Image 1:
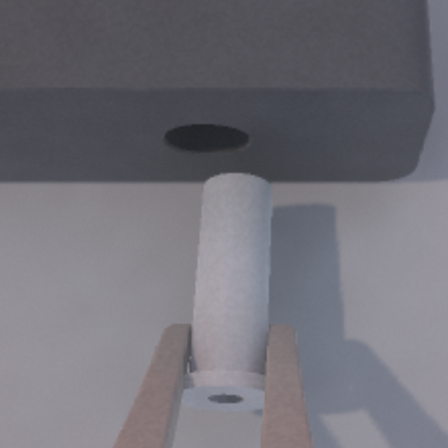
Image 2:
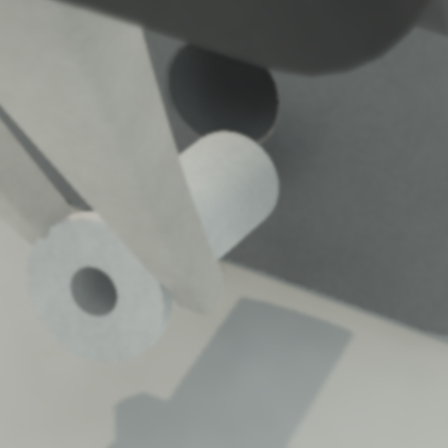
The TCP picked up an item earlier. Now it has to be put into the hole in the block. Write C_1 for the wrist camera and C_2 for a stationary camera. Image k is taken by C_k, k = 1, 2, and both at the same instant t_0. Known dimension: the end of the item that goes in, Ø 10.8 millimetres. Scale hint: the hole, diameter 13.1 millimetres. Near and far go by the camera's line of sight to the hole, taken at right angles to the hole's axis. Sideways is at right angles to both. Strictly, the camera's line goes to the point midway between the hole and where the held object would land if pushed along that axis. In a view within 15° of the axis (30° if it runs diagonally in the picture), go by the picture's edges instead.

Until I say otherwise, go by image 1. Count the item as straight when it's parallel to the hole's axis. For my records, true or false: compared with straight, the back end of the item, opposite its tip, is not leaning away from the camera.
True

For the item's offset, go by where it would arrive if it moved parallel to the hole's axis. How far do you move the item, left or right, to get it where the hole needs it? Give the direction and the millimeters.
5.1 mm left

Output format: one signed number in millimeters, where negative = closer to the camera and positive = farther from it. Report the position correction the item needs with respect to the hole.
-6.1
